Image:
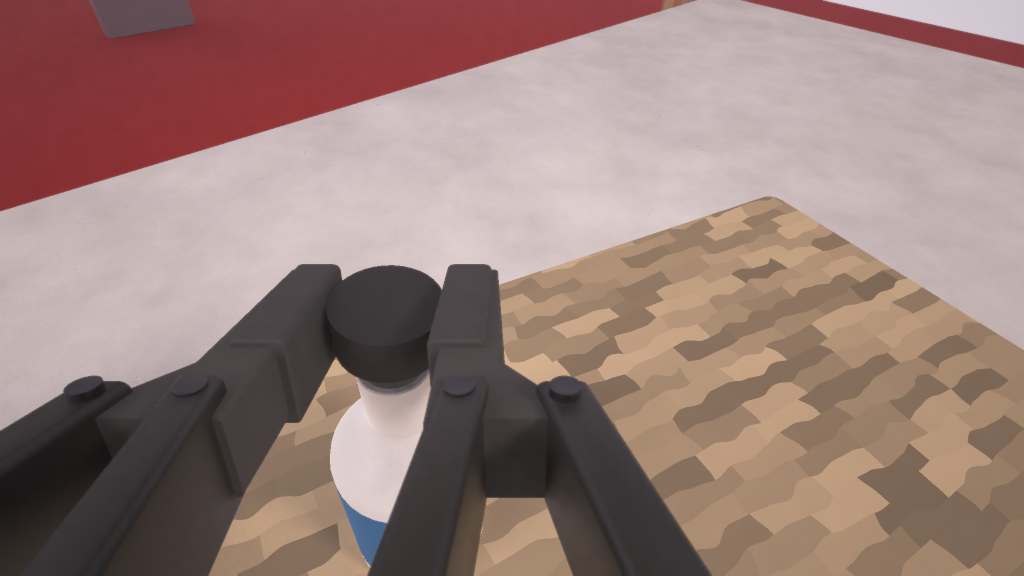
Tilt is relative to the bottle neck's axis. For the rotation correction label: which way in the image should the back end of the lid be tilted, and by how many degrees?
Left, 3°
